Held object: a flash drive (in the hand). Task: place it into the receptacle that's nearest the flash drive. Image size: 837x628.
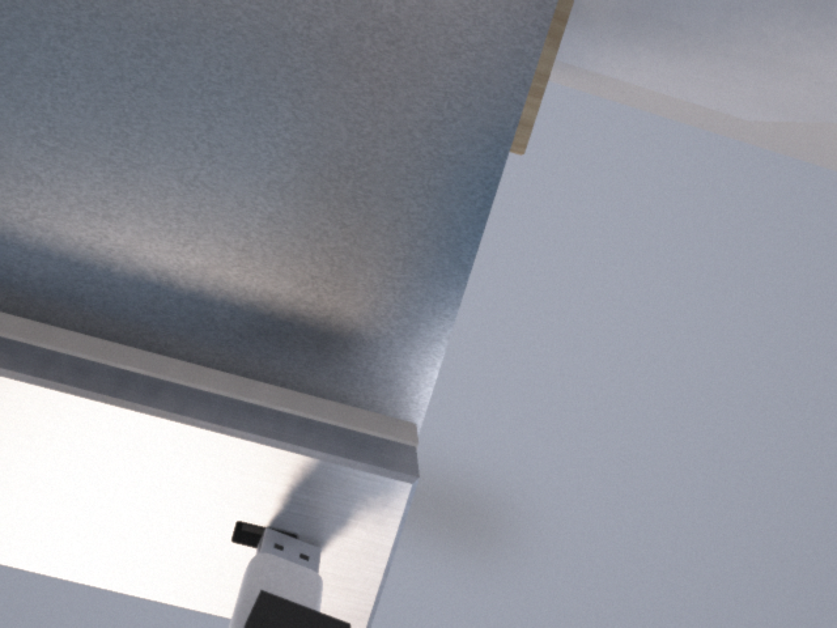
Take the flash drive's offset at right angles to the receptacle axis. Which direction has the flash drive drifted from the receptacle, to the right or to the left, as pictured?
It has drifted to the right.

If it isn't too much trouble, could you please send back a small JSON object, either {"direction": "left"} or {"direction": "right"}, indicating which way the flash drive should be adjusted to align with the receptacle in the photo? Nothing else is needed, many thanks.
{"direction": "left"}

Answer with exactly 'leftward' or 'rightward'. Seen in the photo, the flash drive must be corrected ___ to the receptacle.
leftward

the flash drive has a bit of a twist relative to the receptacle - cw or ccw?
cw

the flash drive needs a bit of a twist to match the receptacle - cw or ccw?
ccw
